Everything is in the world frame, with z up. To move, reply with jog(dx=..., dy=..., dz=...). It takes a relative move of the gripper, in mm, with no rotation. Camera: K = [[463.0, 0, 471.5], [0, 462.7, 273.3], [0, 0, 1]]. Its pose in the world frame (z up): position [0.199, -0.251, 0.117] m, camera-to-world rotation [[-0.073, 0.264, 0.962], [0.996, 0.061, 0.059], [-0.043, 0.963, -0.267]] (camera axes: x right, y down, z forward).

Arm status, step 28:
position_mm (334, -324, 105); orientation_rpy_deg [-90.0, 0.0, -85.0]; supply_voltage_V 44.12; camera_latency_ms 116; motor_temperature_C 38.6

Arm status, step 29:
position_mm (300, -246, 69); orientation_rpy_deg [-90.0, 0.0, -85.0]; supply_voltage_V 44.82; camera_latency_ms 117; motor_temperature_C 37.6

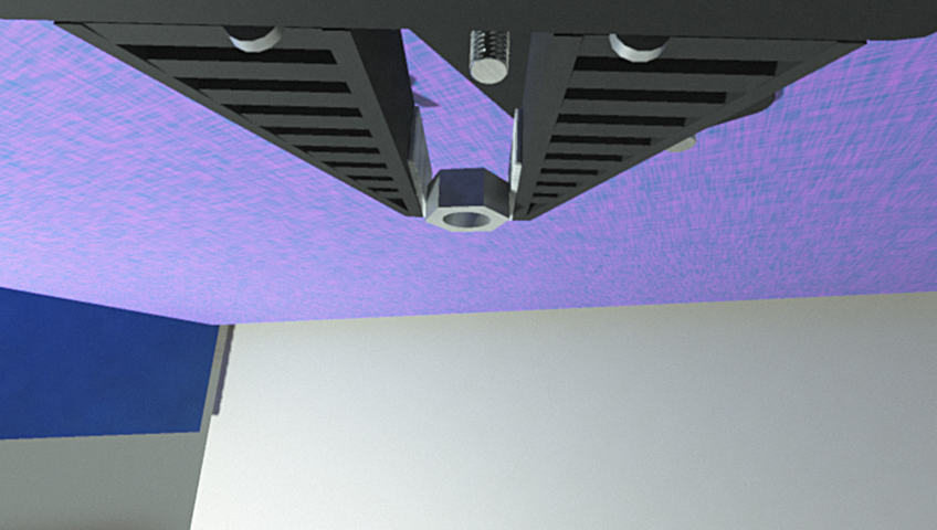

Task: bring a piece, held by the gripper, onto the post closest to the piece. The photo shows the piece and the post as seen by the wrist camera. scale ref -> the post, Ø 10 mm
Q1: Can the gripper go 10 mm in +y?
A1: jog(dx=0, dy=10, dz=0)
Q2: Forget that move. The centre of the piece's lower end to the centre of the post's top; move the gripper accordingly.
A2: jog(dx=7, dy=4, dz=-35)
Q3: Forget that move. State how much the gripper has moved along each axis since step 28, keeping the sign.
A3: (-34, 78, -36)
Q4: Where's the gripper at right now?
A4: (300, -246, 69)
